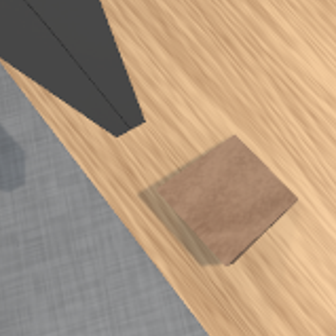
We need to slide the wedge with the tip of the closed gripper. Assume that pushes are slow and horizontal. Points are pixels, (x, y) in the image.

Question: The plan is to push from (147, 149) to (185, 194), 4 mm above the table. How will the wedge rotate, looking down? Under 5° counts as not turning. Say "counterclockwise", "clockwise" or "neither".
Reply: counterclockwise
